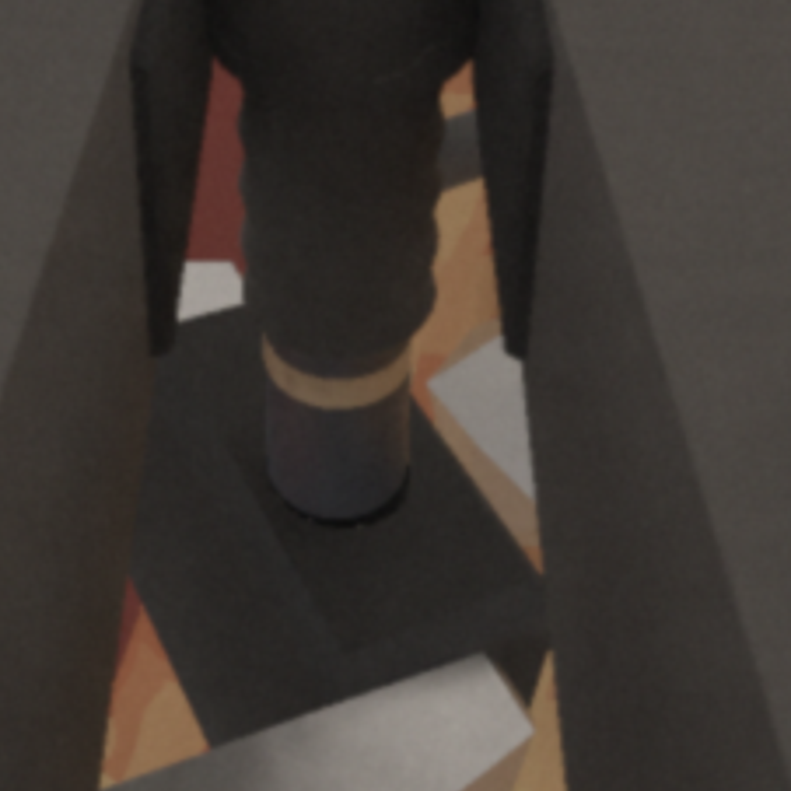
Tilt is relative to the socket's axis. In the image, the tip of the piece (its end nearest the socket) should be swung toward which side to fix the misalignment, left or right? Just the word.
left
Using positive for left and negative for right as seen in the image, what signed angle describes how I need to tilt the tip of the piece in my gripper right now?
7°
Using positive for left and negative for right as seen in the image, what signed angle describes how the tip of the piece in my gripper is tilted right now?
-7°
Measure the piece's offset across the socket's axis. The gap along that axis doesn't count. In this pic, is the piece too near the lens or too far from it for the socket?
Too near
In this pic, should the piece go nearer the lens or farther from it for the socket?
Farther
